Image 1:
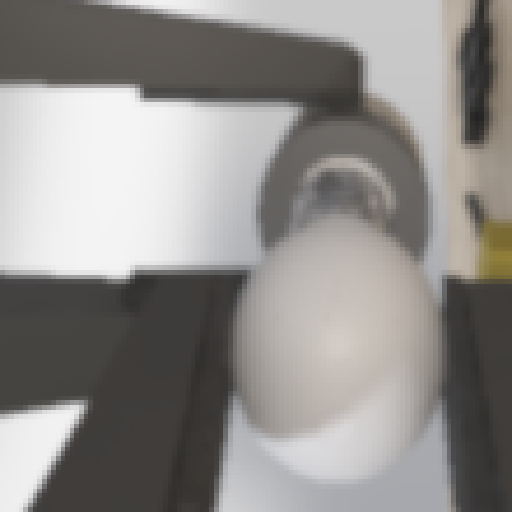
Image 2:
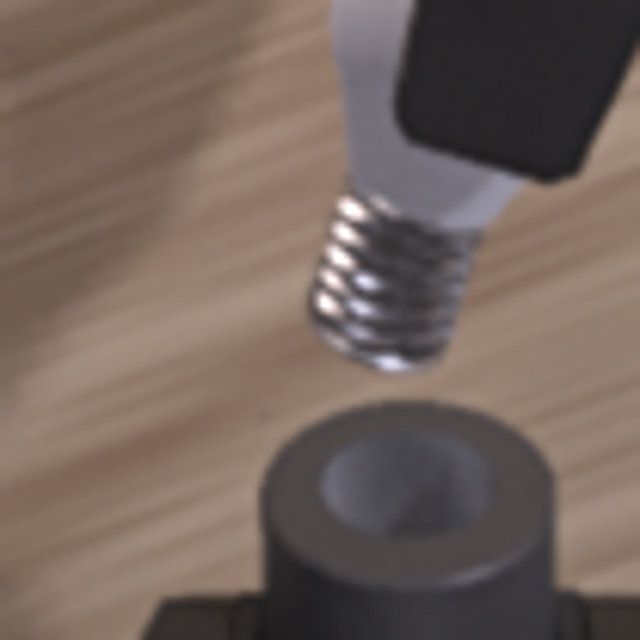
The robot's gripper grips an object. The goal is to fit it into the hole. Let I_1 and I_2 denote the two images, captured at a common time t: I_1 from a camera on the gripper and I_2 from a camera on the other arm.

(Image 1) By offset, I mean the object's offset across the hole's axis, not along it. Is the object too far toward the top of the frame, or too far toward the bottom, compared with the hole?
Too far toward the top
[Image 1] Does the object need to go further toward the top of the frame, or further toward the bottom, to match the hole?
Further toward the bottom
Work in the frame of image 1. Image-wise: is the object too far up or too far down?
Too far up
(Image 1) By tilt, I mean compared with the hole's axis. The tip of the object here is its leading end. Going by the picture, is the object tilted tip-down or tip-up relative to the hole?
tip-up
